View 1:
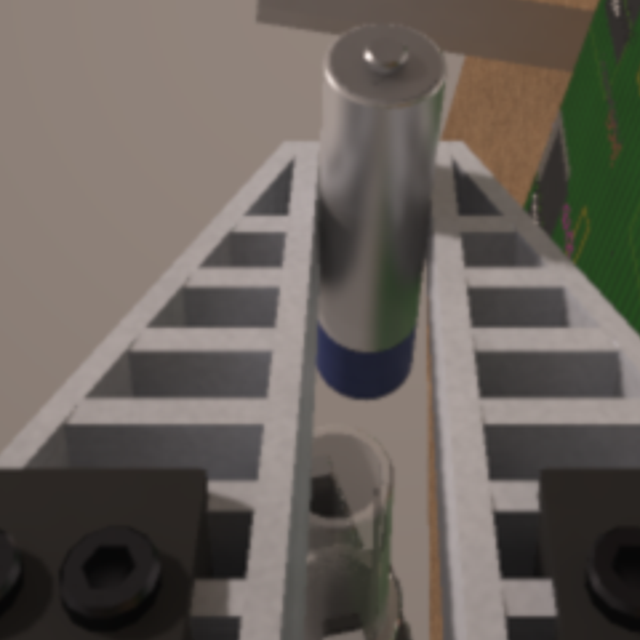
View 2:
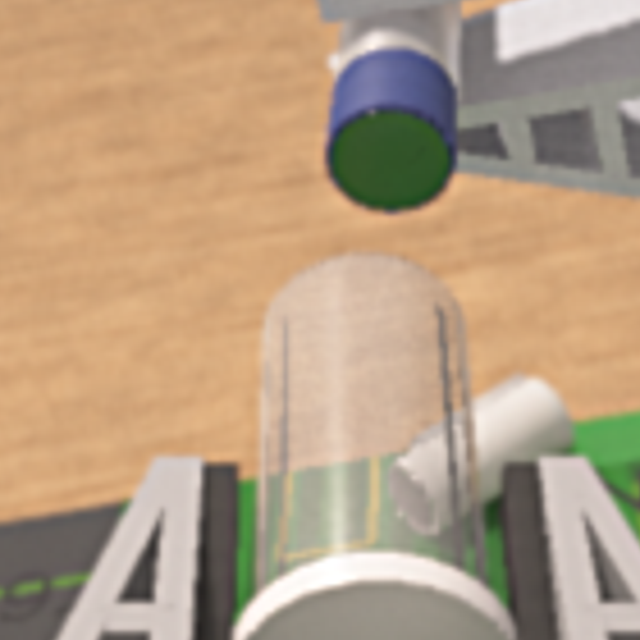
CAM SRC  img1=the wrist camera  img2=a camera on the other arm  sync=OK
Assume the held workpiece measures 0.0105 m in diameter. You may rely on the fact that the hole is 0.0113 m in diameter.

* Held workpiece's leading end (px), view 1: (364, 358)
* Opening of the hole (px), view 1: (335, 474)
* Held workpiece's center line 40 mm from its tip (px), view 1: (383, 94)
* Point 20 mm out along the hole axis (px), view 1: (335, 371)
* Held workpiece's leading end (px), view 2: (390, 162)
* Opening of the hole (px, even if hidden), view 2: (364, 332)
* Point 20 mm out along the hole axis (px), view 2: (359, 168)
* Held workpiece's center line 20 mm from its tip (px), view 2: (399, 33)
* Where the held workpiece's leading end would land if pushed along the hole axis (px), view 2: (400, 363)
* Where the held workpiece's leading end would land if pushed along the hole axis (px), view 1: (361, 489)

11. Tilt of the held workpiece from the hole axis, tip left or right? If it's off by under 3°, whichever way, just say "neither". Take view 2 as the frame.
Left

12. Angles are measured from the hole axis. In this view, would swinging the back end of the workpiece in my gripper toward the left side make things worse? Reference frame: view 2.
No

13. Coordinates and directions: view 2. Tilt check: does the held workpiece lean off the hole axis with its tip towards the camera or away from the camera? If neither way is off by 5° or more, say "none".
none

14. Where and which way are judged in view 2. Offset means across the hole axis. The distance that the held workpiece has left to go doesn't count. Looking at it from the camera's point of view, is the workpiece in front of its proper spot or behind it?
behind

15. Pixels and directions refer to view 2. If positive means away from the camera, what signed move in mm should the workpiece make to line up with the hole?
-3 mm

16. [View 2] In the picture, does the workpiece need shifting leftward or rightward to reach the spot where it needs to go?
It needs shifting leftward.

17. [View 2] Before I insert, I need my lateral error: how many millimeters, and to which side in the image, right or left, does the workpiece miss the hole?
2 mm, right
